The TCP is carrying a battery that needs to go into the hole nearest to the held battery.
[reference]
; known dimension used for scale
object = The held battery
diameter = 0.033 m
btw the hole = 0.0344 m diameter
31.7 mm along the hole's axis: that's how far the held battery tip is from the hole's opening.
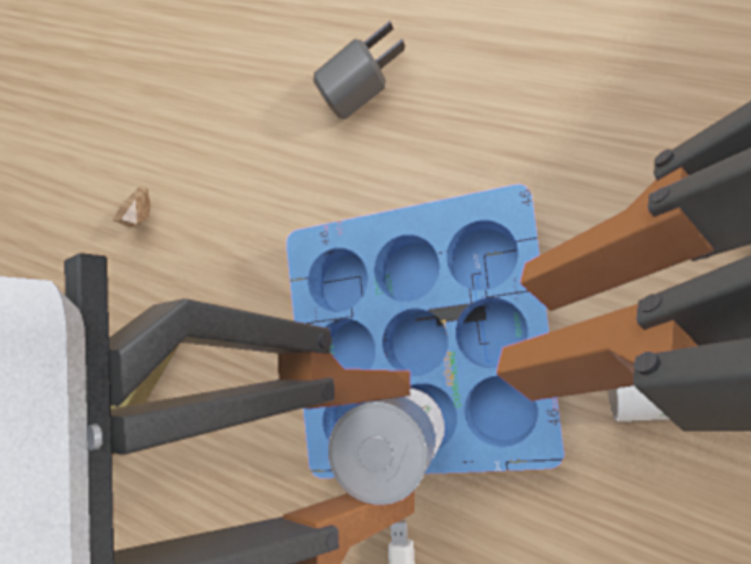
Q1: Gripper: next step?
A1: Swing the battery's back end 4 degrees to the left, pivoting on its tip. Shift the battery 1 mm to the right. Then push it straight in.
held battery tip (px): x=406, y=426
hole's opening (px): x=423, y=417
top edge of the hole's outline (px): x=423, y=382
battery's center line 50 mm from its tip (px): x=383, y=447
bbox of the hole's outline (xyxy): [390, 382, 457, 451]
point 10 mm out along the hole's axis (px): x=418, y=419
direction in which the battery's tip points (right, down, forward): [0.22, 0.01, 0.97]
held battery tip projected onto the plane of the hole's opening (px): x=421, y=417
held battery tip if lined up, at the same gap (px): x=408, y=426
